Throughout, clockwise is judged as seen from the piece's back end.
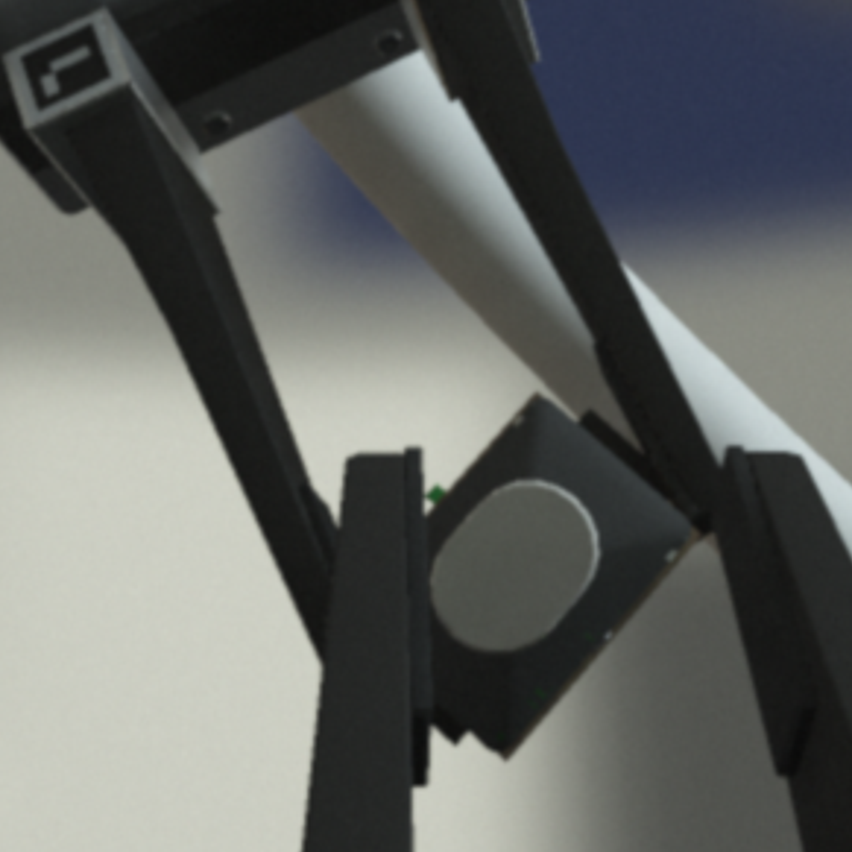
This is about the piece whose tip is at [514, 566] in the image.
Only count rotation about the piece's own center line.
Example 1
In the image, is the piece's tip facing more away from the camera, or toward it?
toward
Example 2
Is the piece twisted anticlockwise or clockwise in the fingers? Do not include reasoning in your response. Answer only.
clockwise
